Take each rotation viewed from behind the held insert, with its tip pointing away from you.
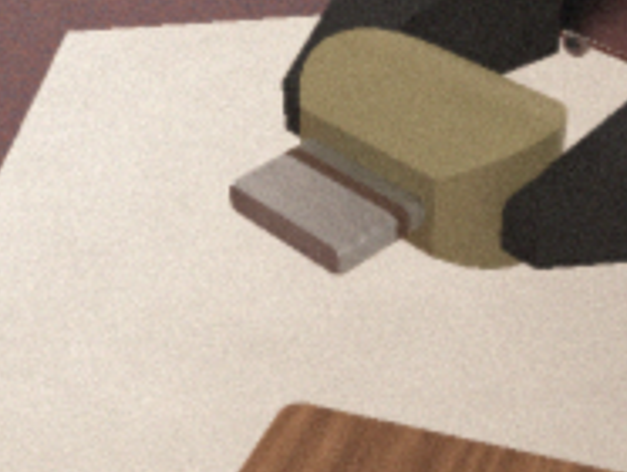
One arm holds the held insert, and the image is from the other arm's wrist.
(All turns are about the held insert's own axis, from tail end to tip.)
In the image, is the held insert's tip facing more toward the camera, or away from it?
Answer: toward
